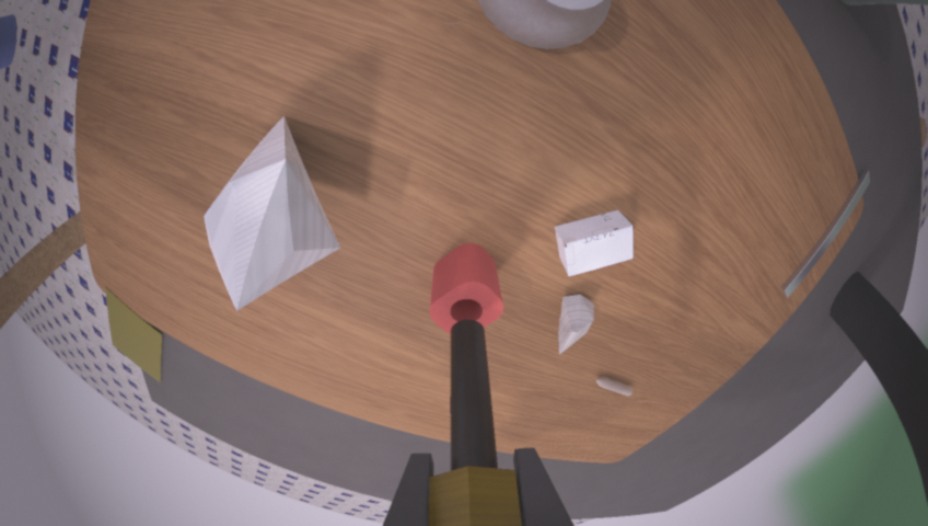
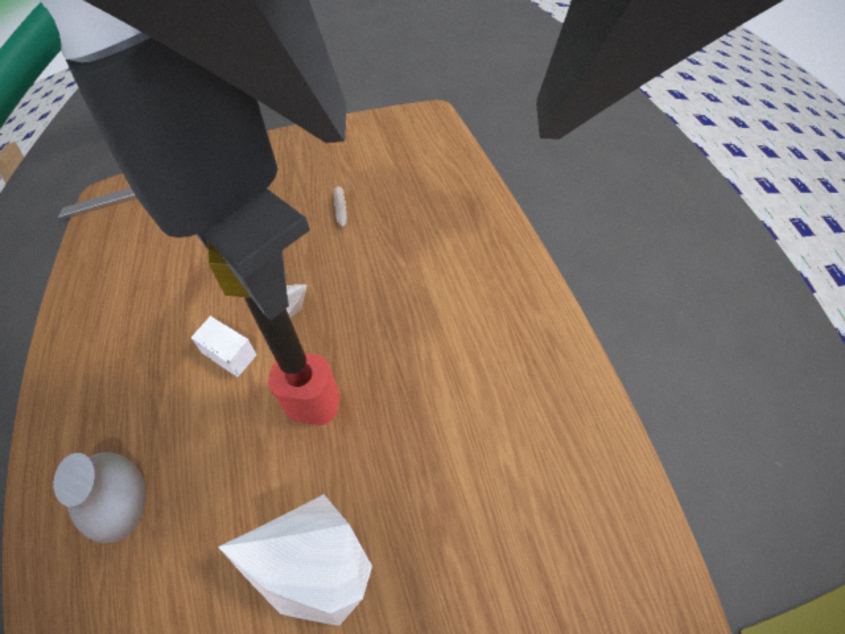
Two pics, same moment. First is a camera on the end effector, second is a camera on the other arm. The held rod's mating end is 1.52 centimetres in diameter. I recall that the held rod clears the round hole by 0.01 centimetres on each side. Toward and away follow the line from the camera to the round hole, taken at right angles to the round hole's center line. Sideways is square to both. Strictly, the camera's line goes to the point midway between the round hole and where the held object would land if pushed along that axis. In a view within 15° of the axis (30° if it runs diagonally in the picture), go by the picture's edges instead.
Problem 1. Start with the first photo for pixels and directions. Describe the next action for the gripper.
It's lined up and straight, so guide it straight in.
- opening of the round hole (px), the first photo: (466, 311)
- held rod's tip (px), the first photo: (467, 331)
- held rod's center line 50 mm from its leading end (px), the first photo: (472, 432)
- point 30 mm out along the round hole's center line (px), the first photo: (468, 359)
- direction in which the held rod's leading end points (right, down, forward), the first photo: [-0.03, -0.55, 0.84]
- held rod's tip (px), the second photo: (292, 361)
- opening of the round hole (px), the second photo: (298, 374)
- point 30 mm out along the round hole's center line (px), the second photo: (284, 344)
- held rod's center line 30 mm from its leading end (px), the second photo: (276, 328)
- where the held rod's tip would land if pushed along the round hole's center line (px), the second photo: (298, 374)
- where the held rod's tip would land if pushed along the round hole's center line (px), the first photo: (466, 311)
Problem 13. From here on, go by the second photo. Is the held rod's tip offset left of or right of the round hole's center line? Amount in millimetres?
0 mm
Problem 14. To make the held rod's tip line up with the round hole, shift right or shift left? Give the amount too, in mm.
0 mm
